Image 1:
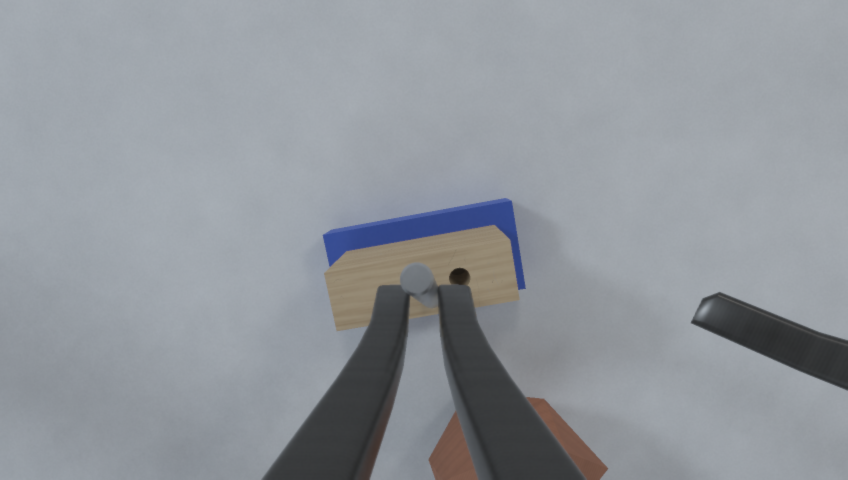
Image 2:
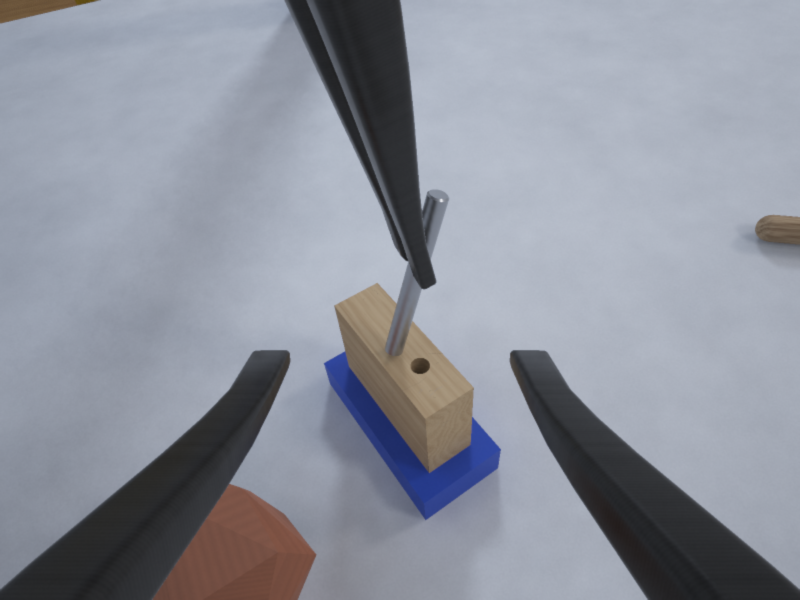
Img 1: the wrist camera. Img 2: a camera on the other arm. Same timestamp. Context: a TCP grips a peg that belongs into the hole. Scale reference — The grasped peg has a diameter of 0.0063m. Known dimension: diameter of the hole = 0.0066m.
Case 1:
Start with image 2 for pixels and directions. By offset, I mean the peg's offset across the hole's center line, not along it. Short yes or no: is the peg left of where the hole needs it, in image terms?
Yes

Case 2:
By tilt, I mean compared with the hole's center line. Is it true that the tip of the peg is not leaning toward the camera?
No

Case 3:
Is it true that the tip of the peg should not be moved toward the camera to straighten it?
Yes

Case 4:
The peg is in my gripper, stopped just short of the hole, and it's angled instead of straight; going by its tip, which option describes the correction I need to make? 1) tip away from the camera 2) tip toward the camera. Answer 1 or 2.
1

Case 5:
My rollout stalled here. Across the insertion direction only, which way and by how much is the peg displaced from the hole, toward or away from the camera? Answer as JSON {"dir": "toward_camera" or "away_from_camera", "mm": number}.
{"dir": "away_from_camera", "mm": 6.2}

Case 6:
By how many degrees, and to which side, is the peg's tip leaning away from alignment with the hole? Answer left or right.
17 degrees, left

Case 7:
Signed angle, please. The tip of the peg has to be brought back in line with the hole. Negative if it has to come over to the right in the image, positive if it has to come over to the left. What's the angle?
-17°
